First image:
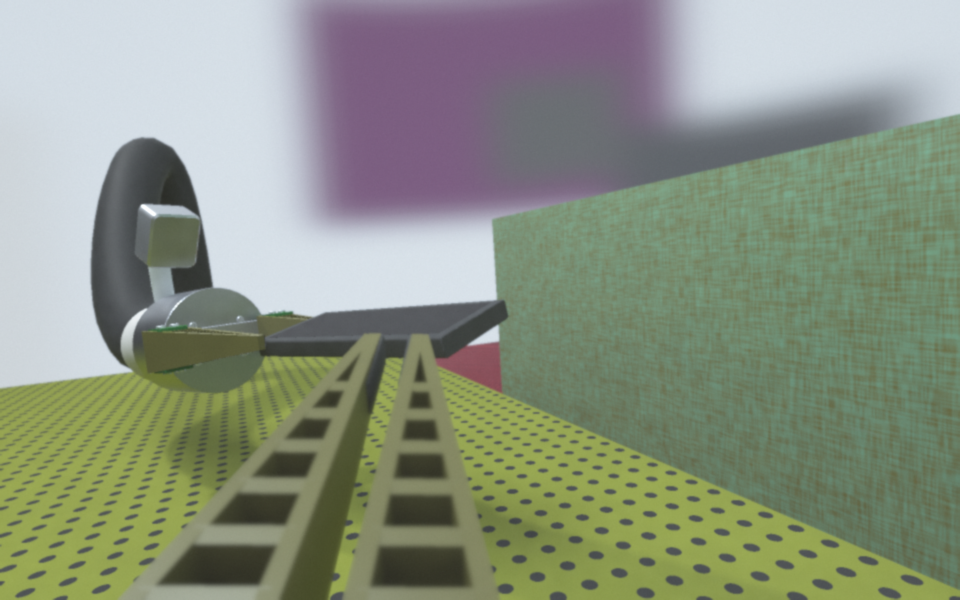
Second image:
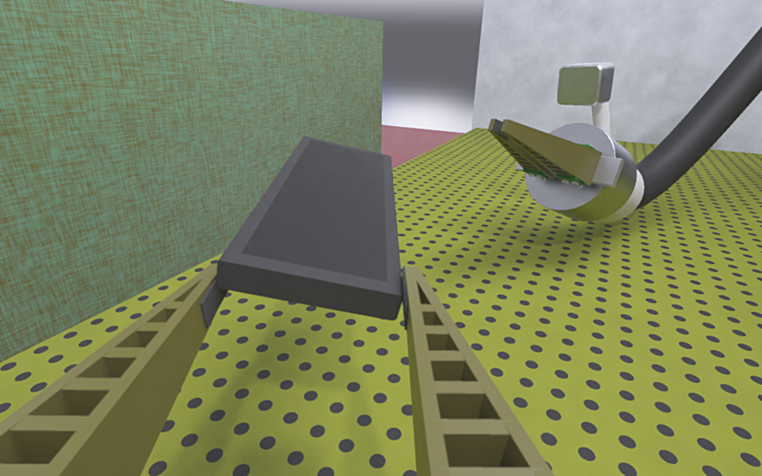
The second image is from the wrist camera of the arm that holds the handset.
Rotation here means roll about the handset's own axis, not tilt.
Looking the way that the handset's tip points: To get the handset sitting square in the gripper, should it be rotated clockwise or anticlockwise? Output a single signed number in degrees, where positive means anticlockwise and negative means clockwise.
12
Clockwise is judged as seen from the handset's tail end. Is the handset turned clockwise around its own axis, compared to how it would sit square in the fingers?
yes
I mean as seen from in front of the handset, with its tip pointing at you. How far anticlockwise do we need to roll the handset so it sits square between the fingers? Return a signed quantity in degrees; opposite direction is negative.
-12
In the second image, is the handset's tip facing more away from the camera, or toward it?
away
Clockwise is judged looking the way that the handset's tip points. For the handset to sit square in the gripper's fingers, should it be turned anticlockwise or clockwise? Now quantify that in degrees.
12° anticlockwise
